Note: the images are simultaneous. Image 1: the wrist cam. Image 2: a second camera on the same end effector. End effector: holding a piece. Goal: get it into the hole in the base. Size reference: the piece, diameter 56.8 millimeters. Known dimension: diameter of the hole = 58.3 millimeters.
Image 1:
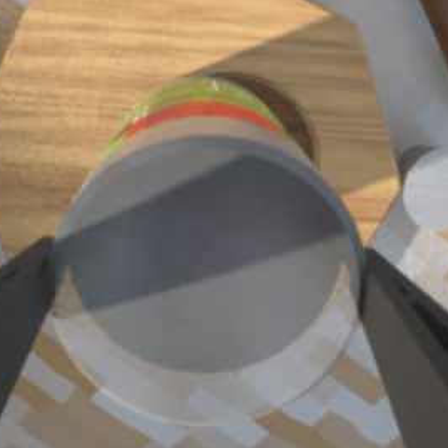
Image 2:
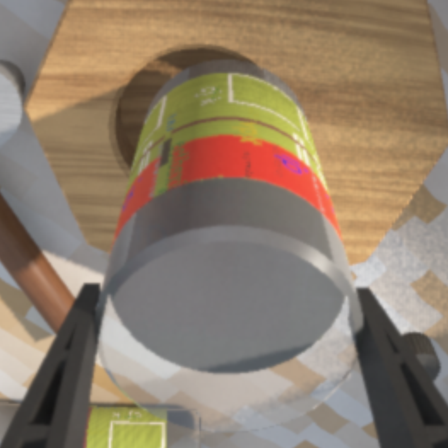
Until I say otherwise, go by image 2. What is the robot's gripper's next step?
Swing the piece's tail end 2 deg right, pivoting on its leading end. Move the piece 10 mm left and 2 mm to the near side. Then push it straight in.
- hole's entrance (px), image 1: (229, 163)
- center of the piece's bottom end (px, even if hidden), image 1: (200, 159)
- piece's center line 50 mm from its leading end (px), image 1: (202, 201)
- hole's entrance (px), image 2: (197, 130)
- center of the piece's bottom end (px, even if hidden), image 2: (225, 135)
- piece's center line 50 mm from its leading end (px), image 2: (226, 205)
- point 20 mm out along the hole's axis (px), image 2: (197, 152)
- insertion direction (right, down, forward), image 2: [-0.01, -0.56, 0.83]
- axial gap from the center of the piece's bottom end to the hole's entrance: 1 mm
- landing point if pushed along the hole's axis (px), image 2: (225, 134)
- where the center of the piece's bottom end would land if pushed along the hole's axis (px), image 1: (200, 158)
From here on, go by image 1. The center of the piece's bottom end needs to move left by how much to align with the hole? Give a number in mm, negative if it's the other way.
-10
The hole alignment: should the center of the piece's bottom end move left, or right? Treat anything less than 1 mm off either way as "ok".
right
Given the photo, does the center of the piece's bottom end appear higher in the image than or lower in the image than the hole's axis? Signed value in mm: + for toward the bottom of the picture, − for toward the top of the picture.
-2
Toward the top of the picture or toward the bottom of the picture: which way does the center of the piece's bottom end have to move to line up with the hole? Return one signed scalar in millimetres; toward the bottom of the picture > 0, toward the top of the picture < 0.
2
